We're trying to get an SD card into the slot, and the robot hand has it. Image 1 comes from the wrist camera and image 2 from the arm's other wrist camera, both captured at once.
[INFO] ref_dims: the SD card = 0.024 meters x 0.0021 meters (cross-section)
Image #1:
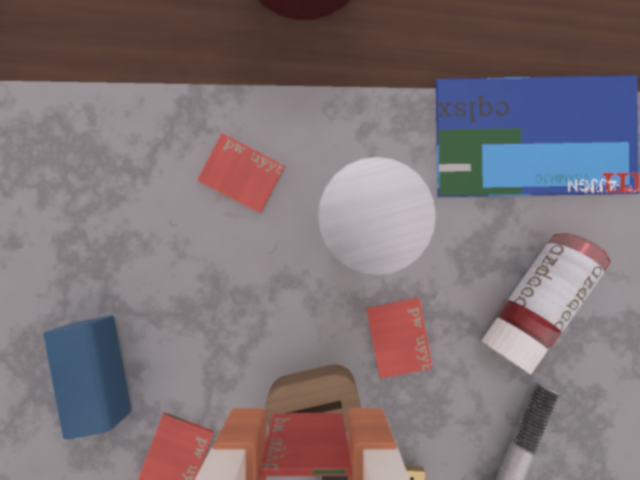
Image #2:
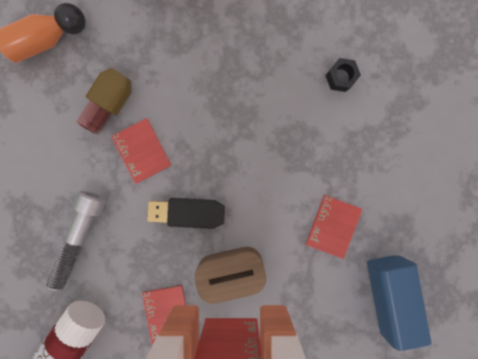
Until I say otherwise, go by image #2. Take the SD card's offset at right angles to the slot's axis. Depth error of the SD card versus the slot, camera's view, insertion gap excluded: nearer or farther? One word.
farther
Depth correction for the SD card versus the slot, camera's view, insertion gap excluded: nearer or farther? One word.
nearer
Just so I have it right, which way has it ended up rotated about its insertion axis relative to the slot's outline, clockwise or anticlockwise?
Clockwise
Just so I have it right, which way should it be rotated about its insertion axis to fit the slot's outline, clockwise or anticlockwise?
Anticlockwise
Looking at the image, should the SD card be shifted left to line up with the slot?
Yes
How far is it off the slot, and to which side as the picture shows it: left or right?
1.5 mm to the right
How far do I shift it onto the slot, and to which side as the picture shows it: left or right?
1.5 mm to the left
